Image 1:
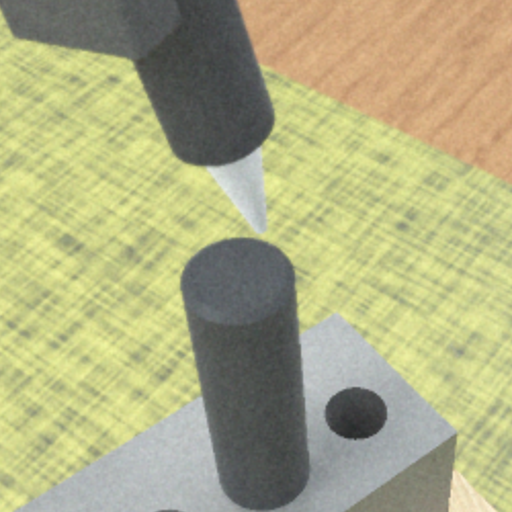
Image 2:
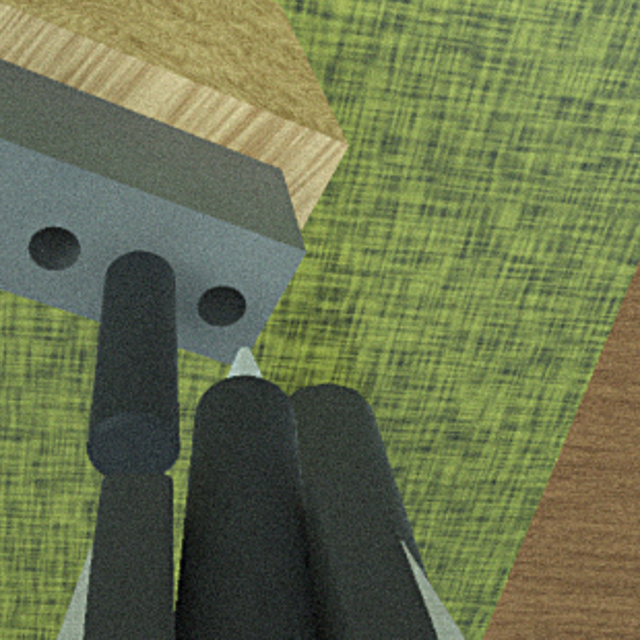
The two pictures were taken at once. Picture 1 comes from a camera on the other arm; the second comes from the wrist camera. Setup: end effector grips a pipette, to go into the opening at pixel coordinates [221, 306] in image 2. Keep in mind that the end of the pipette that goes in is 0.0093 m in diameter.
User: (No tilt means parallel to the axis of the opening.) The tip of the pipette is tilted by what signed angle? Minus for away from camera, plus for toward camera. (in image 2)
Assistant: -10.1°

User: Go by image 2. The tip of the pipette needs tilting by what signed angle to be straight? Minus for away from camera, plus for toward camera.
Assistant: +10.1°

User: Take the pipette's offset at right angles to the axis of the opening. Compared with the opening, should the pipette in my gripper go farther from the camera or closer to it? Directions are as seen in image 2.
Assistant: It should go farther from the camera.

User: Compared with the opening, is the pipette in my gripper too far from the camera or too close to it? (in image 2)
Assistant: It's too close to the camera.

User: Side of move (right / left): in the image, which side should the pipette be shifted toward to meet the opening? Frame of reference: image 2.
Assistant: Left

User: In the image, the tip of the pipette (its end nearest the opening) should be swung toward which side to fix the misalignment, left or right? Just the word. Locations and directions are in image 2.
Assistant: left

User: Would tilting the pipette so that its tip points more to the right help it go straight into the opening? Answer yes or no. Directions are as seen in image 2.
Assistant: no

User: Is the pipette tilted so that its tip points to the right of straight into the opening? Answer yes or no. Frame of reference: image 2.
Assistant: yes
